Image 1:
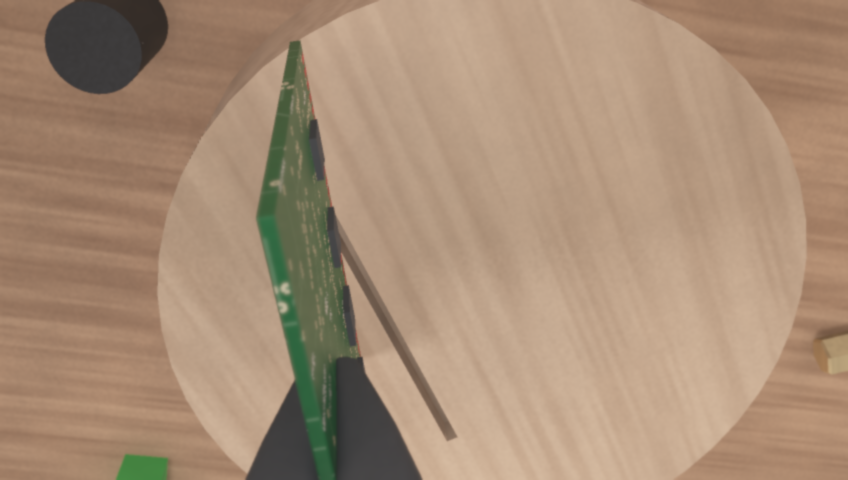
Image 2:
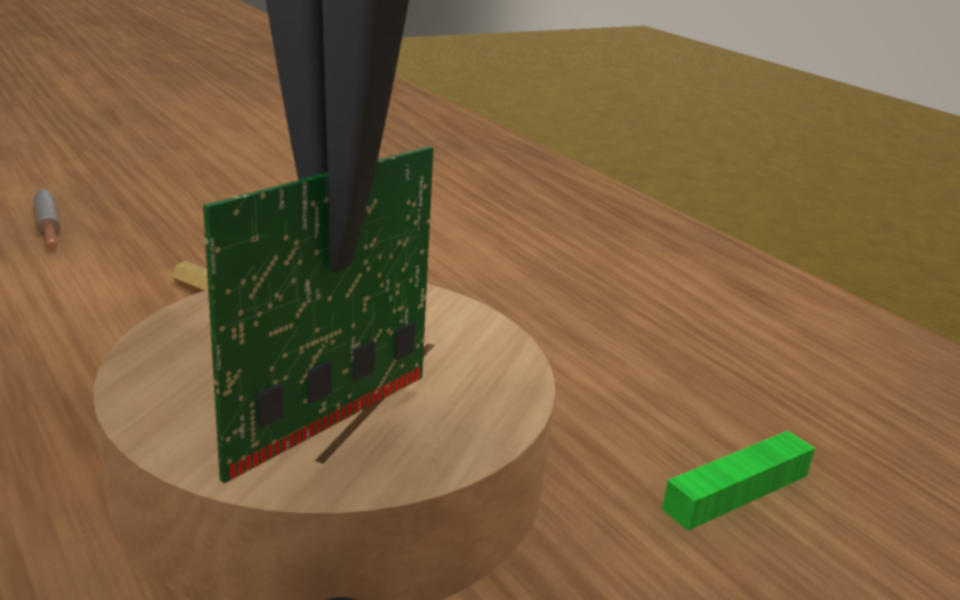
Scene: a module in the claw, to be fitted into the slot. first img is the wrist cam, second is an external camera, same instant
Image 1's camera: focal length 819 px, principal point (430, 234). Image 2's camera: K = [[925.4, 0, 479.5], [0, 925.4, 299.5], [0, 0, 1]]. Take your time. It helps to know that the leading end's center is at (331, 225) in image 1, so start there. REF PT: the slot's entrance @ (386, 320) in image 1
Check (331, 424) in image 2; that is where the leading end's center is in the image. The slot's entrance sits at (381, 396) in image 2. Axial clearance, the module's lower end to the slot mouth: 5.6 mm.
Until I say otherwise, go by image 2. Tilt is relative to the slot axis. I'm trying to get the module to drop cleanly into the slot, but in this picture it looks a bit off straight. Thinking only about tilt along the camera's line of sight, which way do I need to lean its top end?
Toward the camera
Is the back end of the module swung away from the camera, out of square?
Yes
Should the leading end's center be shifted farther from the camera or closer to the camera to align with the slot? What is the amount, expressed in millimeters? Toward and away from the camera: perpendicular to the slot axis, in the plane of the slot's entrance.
20.9 mm farther
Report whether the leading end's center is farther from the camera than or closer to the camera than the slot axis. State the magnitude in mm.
20.9 mm closer
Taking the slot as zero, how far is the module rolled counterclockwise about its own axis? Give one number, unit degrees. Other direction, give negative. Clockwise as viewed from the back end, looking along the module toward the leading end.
-17
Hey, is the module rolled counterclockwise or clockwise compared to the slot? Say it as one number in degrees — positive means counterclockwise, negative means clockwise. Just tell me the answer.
-17
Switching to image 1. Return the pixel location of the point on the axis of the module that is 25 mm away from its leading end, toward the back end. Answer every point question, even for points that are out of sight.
(331, 304)
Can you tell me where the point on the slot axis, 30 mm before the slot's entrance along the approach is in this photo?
(392, 424)
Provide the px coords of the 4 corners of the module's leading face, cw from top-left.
(291, 48), (301, 46), (363, 369), (355, 371)
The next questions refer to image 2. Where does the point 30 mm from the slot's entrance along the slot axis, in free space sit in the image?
(385, 292)
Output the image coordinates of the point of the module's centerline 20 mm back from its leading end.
(331, 349)
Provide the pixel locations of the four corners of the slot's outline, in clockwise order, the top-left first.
(427, 343), (435, 345), (323, 463), (314, 460)
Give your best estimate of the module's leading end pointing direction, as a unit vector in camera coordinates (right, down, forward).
[-0.07, 0.90, 0.42]
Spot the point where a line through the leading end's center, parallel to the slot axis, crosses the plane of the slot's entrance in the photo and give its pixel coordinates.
(331, 444)
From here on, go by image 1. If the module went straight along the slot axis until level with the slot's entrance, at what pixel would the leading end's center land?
(332, 211)
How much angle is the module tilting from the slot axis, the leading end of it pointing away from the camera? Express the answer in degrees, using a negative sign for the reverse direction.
-1
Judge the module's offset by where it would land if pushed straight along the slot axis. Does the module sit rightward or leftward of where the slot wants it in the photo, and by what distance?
Leftward, 9.6 mm
